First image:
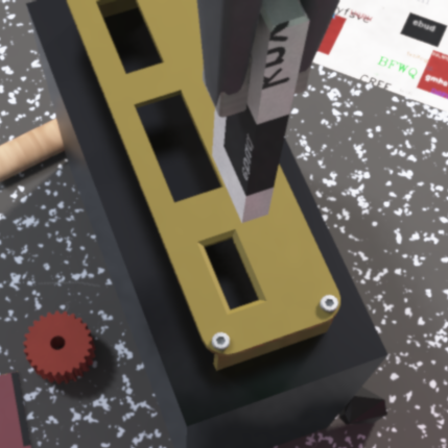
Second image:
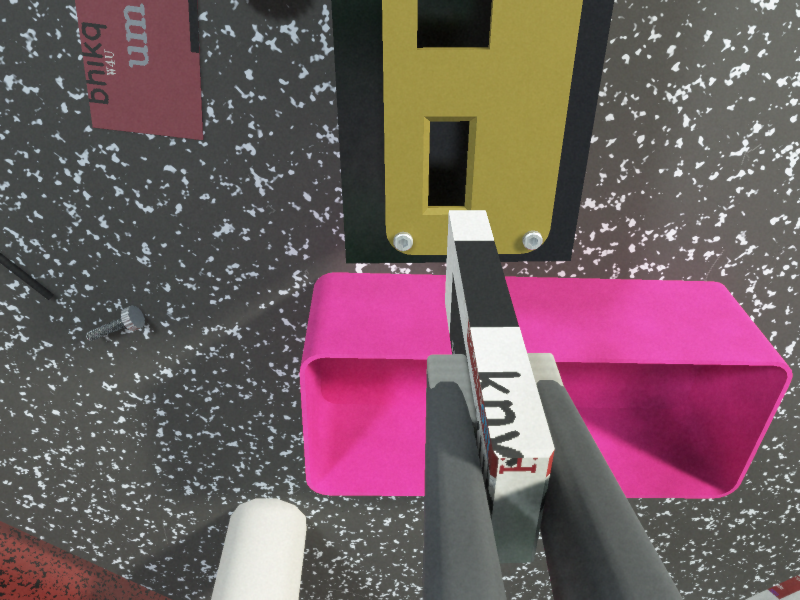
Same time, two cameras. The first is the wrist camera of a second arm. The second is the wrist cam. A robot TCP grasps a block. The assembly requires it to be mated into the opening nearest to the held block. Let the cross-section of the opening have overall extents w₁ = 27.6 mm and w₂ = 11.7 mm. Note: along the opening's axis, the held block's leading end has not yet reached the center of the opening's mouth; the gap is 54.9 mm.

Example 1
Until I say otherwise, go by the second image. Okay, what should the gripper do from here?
It's lined up and straight, so push it straight in.

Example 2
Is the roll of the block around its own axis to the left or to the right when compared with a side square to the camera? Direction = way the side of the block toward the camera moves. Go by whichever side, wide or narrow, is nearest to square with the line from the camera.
Right
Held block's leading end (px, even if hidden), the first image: (239, 185)
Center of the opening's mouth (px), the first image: (231, 271)
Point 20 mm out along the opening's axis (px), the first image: (235, 244)
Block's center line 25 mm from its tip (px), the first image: (246, 131)
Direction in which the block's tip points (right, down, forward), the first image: [0.01, 0.28, 0.96]
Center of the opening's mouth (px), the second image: (448, 167)
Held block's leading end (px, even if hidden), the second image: (463, 256)
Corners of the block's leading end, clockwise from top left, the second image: (451, 212), (481, 211), (475, 296), (447, 297)
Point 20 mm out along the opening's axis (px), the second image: (454, 195)
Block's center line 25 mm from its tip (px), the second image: (476, 318)
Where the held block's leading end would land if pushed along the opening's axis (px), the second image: (445, 165)
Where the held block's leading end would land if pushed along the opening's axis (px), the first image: (228, 269)
